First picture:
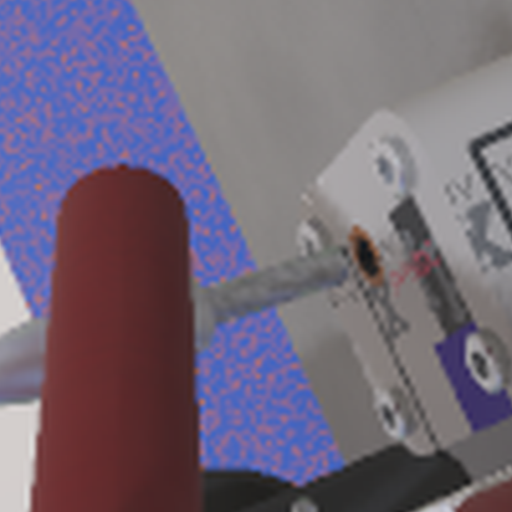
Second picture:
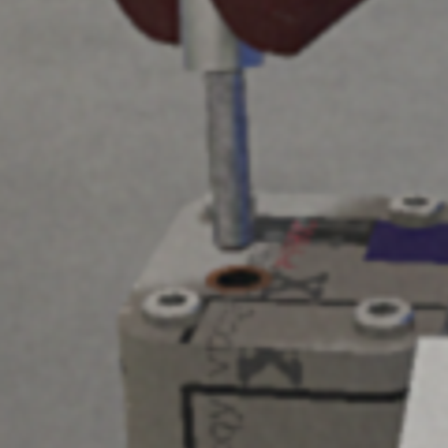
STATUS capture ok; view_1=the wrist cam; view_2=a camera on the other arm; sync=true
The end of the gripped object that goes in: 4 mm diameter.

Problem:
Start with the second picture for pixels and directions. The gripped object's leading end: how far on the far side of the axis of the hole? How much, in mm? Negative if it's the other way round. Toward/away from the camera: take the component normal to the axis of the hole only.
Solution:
0.5
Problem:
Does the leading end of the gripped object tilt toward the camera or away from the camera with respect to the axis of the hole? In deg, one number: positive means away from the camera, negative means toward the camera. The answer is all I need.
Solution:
-12
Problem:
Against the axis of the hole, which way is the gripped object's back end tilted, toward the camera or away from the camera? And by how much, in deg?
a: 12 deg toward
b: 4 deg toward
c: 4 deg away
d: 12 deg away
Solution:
d
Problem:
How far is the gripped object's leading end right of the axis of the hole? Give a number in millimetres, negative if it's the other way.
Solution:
-0.3
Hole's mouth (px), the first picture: x=366, y=256
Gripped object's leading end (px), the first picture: x=341, y=263
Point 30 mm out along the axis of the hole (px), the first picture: x=103, y=369
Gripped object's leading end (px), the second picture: x=234, y=249
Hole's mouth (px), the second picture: x=238, y=279
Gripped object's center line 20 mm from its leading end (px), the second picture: x=222, y=45
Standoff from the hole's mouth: 3.0 mm
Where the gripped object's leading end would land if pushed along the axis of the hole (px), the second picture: x=235, y=277
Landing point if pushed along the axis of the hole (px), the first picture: x=366, y=252
